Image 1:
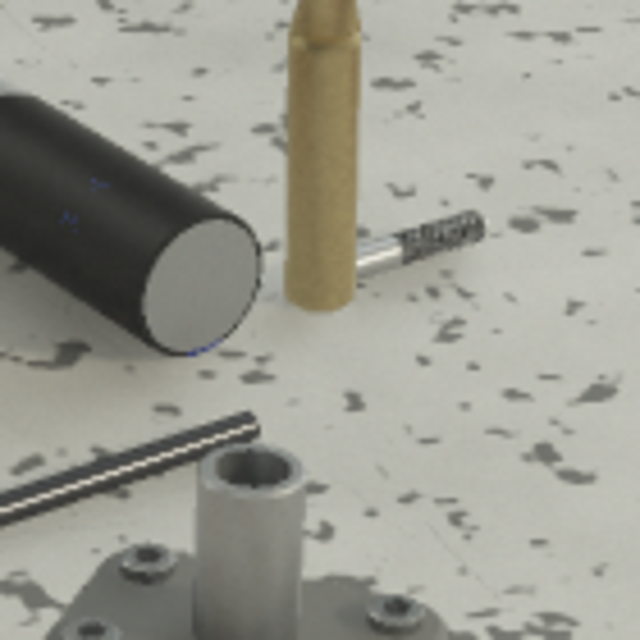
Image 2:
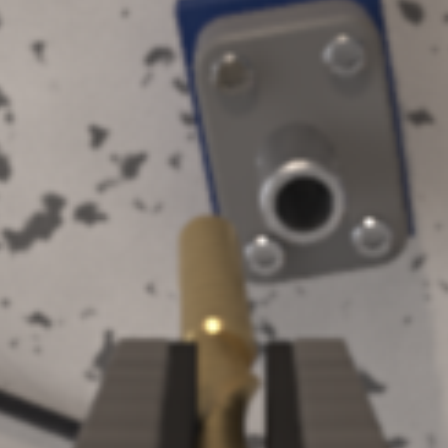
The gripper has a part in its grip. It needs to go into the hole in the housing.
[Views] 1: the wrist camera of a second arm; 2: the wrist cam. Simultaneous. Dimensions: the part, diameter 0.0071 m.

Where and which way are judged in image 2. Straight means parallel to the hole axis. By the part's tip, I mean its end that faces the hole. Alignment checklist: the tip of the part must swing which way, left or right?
right

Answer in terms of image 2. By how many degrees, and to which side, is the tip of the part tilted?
3° to the left

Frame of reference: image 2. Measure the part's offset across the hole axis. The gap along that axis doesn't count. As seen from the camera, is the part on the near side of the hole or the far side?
near

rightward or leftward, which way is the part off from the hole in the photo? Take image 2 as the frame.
leftward

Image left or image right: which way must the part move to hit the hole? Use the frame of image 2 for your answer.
Image right
